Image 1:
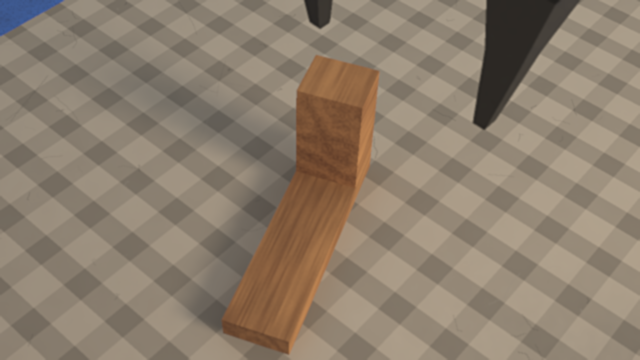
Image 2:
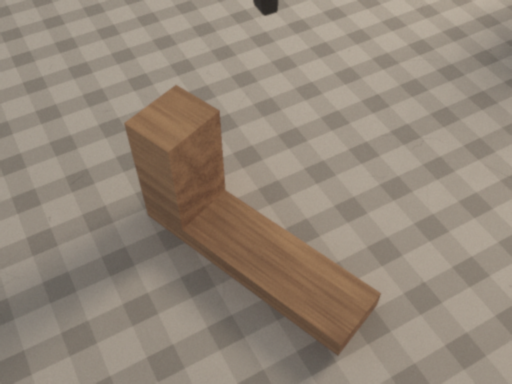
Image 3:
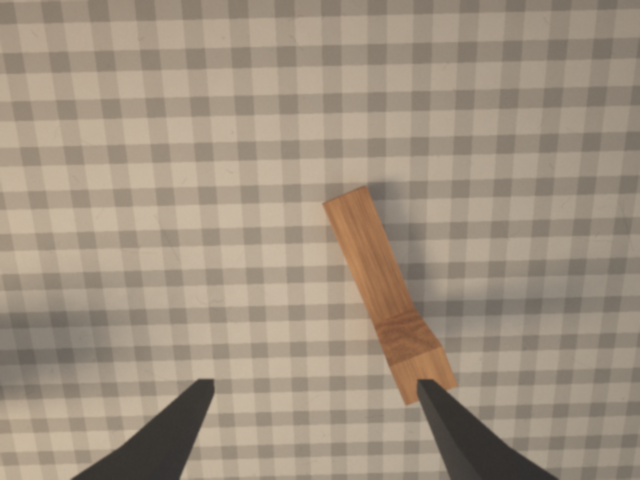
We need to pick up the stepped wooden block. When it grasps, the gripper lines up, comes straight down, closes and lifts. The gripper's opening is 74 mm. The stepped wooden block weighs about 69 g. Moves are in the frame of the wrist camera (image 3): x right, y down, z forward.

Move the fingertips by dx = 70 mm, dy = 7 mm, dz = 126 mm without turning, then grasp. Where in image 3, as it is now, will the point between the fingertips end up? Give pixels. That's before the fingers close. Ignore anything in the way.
[414, 322]

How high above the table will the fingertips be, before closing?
27 mm

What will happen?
It's held firmly, and lifts cleanly.
